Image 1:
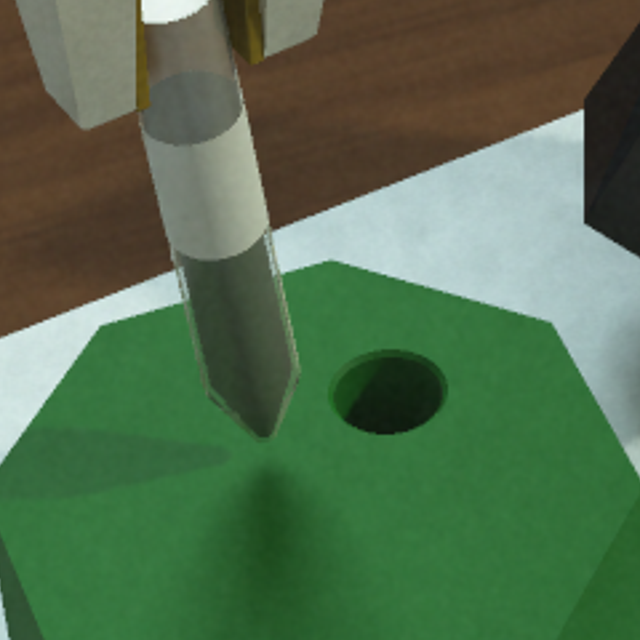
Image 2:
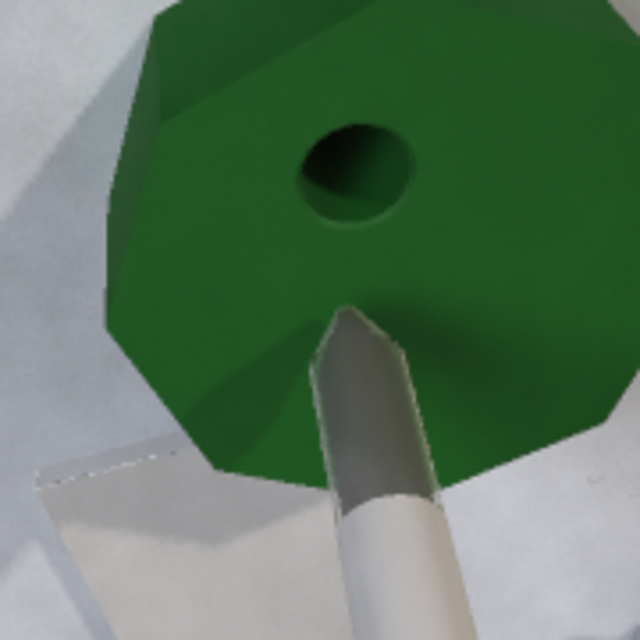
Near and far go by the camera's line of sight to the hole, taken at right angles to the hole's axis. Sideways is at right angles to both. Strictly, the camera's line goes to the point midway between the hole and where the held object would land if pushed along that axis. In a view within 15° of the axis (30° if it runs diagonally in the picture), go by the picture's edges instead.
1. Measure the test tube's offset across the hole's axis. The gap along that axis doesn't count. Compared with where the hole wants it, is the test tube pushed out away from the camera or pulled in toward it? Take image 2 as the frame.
Pushed out
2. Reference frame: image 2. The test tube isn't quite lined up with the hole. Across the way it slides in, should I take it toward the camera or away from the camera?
toward
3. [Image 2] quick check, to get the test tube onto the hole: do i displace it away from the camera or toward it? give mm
toward the camera, 18 mm
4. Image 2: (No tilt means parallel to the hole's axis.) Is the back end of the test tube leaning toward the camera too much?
No
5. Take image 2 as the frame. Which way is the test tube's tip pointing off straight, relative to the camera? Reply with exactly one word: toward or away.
toward
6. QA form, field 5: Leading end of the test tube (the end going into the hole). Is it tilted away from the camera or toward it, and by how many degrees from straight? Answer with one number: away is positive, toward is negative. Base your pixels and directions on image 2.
-5°
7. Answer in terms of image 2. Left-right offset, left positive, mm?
6 mm
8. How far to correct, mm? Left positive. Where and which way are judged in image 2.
-6 mm
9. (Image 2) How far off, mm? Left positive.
6 mm
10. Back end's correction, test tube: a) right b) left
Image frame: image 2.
a
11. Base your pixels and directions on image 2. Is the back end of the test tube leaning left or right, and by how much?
Left, 2°
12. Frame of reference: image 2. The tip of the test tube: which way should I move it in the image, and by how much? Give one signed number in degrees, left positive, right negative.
2°
